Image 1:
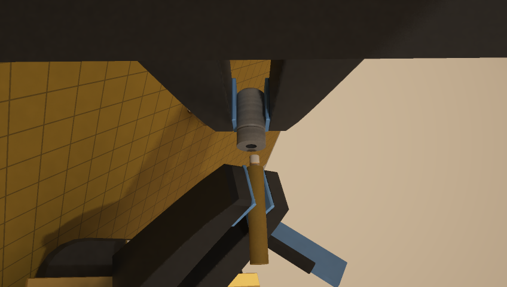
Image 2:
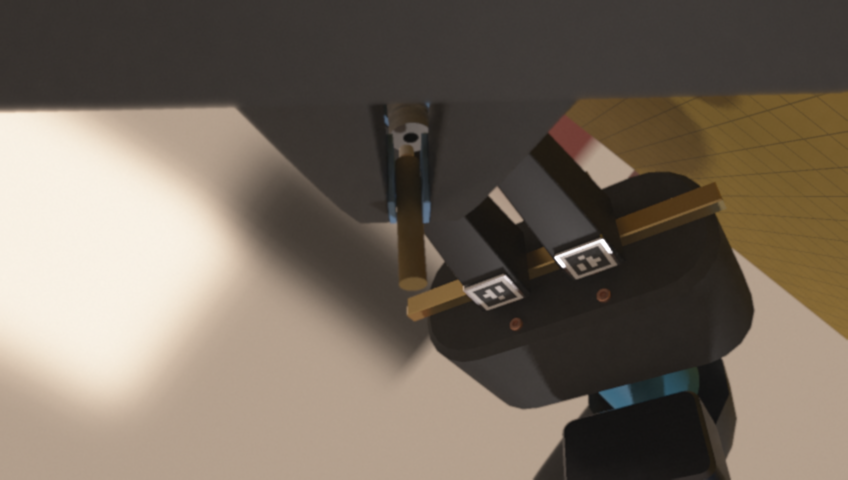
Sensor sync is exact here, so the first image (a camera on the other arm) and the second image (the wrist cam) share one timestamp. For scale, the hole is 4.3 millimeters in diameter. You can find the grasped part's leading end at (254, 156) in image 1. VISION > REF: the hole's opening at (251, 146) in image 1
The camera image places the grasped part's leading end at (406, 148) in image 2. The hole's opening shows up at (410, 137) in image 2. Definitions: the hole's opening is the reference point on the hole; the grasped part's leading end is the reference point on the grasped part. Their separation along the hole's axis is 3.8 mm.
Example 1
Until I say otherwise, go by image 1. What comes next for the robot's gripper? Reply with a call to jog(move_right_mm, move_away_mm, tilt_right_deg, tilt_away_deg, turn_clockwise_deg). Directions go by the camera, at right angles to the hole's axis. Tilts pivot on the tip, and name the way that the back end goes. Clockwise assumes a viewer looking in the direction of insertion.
jog(-1.1, -0.9, -2, 0, 0)
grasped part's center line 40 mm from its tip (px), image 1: (259, 262)
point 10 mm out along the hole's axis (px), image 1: (251, 170)
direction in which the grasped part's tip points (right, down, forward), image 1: [-0.04, -0.92, 0.38]
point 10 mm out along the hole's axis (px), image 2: (413, 167)
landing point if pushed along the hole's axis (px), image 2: (405, 137)
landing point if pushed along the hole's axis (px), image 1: (254, 147)
